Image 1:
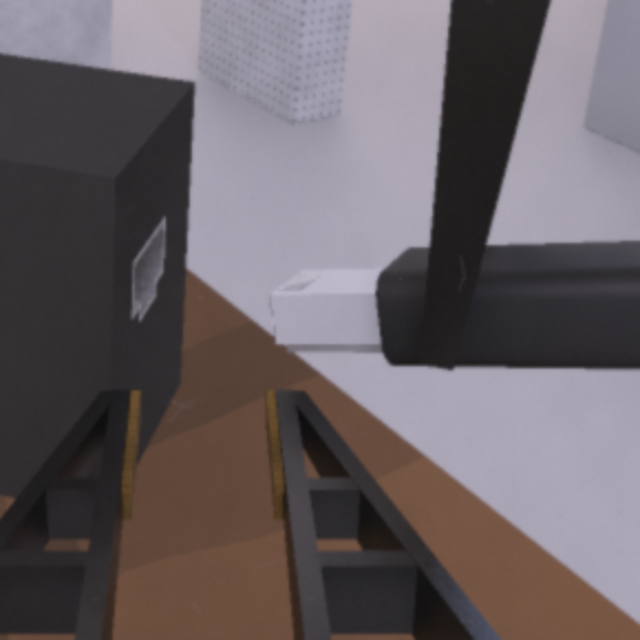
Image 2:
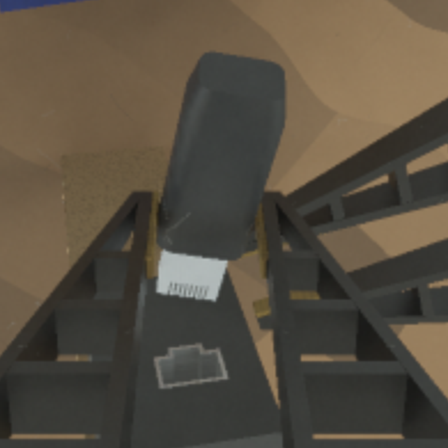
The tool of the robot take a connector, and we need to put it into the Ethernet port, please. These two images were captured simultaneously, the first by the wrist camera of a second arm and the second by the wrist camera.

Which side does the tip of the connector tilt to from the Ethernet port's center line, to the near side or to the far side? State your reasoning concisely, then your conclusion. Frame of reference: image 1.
If it were straight, the connector would be seen about 82° from end-on
It's seen about 67° from end-on
Its rear end leans 82 - 67 = 15° to the near side, so its tip points to the far side
Answer: Far side
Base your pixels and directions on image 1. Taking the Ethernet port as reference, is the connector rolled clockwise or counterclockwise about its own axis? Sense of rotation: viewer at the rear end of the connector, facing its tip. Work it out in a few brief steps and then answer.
Across its tip, its midline runs from (283, 274) to (292, 337)
Matched to the Ethernet port, that would run from (281, 276) to (294, 335)
So it's rolled about 11° clockwise
Answer: Clockwise
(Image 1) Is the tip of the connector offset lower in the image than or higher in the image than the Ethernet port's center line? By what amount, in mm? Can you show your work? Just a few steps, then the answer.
Tip at (288, 306), Ethernet port at (148, 266)
Gap along the axis ≈ 19.4 mm
Pushed straight in, it lands at (148, 280)
Its miss has a component of 13.2 px toward the bottom of the picture
Scale that way ≈ 7.41 px/mm
Offset = 13.2 / 7.41 = 1.8 mm
Answer: Lower, 1.8 mm
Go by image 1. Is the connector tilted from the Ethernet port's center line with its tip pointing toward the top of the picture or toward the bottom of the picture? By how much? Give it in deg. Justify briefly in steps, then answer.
Tip at (288, 306)
30 mm back along its center line: (515, 304)
If it were straight, that would be at (518, 348)
The difference has a component of 42.7 px toward the top of the picture
At about 8.06 px/mm, that's 42.7 / 8.06 = 5.3 mm
Its rear end leans asin(5.3 / 30) = 10° that way, so its tip points toward the bottom of the picture
Answer: Down, 10°
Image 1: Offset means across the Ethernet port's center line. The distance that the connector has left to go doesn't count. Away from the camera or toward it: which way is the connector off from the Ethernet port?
away
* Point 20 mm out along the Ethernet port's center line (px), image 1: (293, 293)
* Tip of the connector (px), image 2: (186, 283)
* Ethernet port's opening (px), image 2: (190, 368)
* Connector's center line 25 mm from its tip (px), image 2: (210, 196)
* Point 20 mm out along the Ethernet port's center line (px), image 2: (190, 287)
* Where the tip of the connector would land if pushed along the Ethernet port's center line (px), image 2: (187, 360)
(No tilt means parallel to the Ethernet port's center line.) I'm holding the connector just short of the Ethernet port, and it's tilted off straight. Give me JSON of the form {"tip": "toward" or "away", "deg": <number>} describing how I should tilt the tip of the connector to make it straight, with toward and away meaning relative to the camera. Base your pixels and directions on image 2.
{"tip": "toward", "deg": 15}
